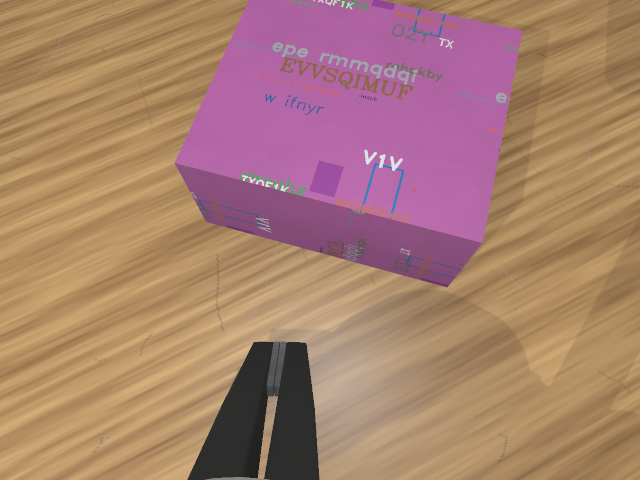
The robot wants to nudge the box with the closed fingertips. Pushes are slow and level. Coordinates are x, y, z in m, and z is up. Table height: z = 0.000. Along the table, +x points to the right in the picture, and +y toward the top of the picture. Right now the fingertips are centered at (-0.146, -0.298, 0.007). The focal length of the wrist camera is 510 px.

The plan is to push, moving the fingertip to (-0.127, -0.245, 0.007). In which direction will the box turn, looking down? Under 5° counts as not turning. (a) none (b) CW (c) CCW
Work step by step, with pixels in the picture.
The push goes from (280, 346) to (332, 208).
In the picture, it goes mostly up.
The center of mass is at (354, 132). Projected to the push's height, it's at (352, 154).
The push's line passes through the center of mass.
Pushing up, through the center of mass, slides it with almost no turn.
Answer: a
